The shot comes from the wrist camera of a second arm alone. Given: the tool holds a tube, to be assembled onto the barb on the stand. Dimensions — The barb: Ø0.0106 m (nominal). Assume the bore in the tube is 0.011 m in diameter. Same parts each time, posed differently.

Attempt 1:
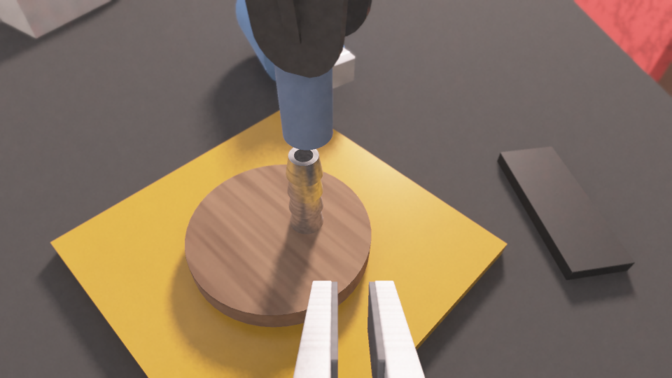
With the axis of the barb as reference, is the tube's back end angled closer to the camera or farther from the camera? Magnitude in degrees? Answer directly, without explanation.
Closer, 2°
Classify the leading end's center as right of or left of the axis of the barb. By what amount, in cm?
Right, 0.14 cm
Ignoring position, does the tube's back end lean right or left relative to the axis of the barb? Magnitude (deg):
Left, 1°
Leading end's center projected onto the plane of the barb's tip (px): (308, 148)

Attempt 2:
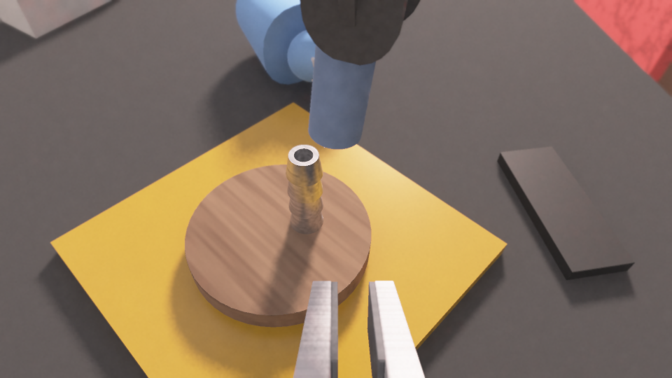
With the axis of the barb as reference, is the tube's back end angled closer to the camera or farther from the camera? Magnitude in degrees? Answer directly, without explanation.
Farther, 2°
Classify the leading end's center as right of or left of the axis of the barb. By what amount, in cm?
Right, 0.83 cm
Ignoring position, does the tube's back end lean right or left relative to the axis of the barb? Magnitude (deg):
Right, 5°
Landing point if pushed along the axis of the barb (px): (334, 162)
